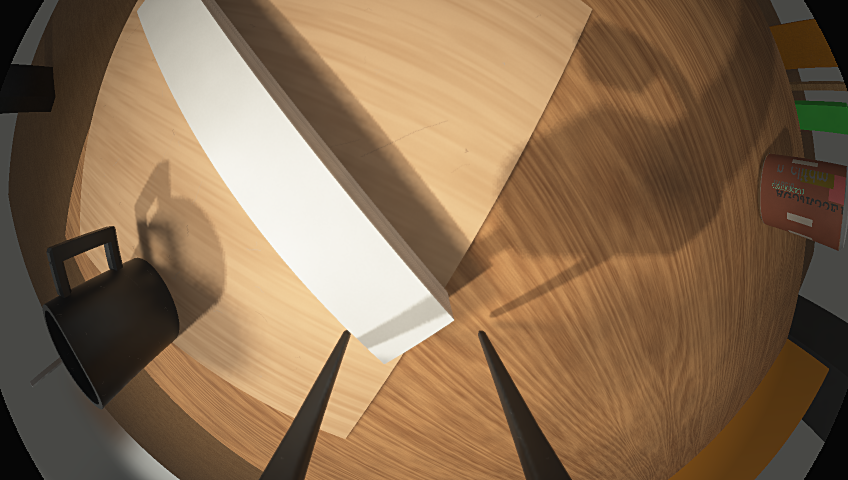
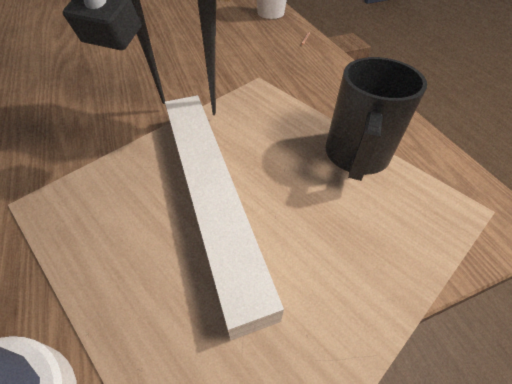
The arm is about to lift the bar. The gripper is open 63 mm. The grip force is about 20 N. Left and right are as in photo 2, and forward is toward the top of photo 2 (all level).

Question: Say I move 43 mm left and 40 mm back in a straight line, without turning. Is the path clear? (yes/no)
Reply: no
